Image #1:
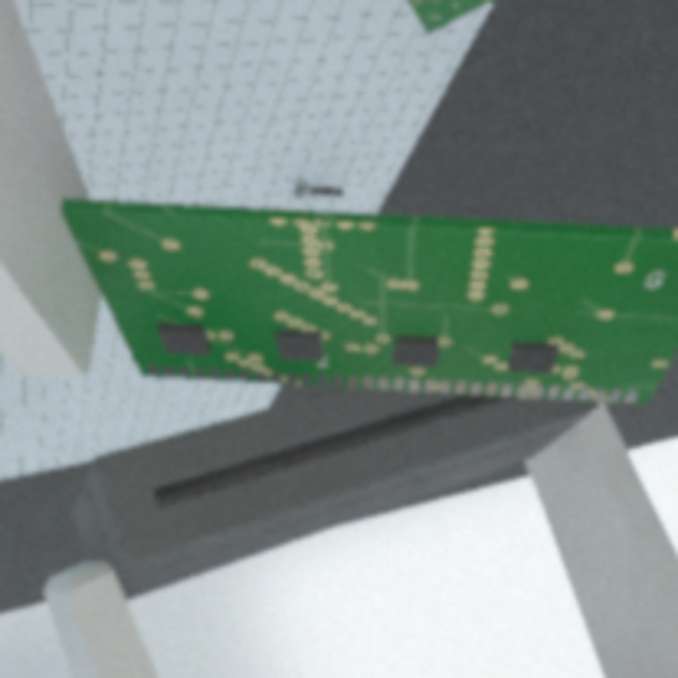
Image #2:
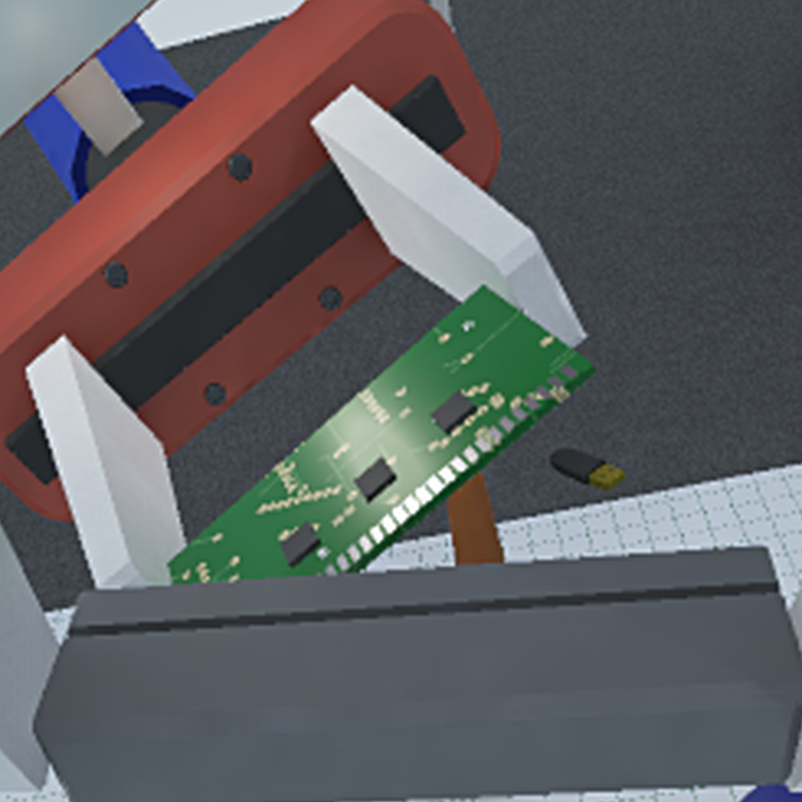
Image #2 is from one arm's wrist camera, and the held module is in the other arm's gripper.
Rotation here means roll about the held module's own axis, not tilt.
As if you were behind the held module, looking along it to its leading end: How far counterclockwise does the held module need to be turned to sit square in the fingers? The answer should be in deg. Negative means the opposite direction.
3
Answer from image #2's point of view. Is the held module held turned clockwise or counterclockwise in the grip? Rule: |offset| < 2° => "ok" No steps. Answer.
counterclockwise
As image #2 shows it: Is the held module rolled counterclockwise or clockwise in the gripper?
counterclockwise
